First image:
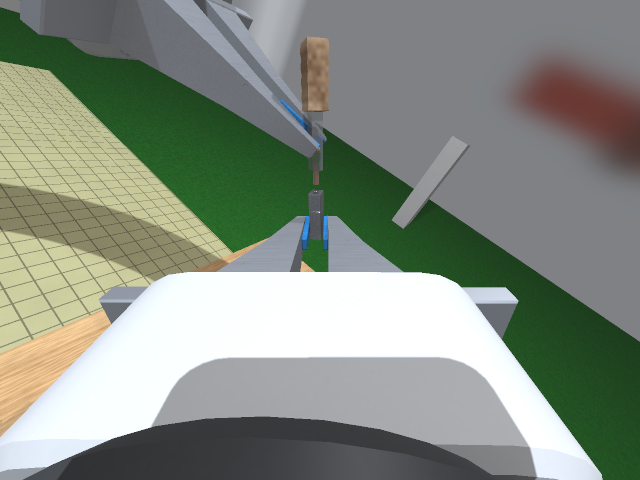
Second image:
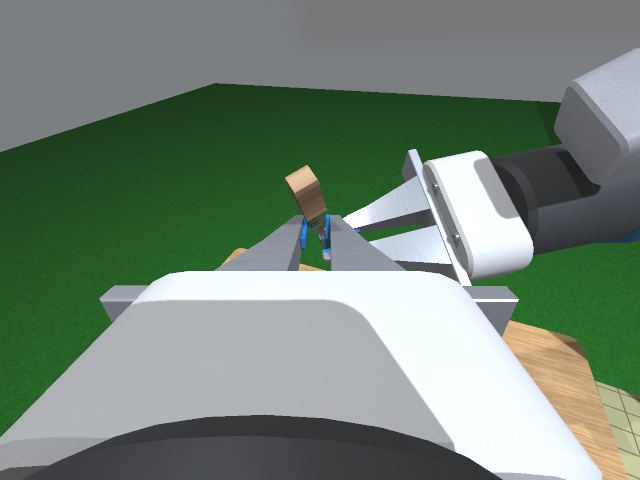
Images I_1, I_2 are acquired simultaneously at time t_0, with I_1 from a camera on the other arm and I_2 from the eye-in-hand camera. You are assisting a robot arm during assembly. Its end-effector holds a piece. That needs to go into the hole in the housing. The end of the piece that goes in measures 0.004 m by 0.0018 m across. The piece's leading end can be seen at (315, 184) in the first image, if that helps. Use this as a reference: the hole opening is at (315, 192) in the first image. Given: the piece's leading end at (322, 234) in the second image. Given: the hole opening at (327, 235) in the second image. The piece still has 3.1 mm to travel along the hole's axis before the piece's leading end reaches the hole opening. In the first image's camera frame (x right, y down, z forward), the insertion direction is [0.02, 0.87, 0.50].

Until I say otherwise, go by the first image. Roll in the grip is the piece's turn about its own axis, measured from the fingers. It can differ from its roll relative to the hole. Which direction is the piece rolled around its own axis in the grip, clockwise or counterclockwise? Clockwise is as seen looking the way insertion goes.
counterclockwise
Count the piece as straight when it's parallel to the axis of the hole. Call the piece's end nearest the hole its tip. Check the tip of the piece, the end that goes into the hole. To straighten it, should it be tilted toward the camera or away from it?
Away from it
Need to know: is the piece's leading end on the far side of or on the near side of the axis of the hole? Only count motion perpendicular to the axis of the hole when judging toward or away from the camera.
far side
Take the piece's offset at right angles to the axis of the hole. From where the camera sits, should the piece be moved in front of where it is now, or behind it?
in front
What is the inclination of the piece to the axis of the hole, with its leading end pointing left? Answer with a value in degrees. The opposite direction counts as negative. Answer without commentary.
1
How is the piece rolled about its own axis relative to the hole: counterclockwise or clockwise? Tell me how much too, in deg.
Hard to tell from this view: probably between 24° counterclockwise and 59° counterclockwise. I'd look again from closer, or from another side.
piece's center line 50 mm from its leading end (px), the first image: (314, 58)
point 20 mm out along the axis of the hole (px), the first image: (314, 148)
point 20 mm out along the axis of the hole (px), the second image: (326, 220)
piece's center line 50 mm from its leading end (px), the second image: (304, 186)
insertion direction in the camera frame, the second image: [0.05, 0.36, 0.93]
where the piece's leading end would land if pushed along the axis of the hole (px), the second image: (322, 236)
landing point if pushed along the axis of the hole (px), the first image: (315, 190)
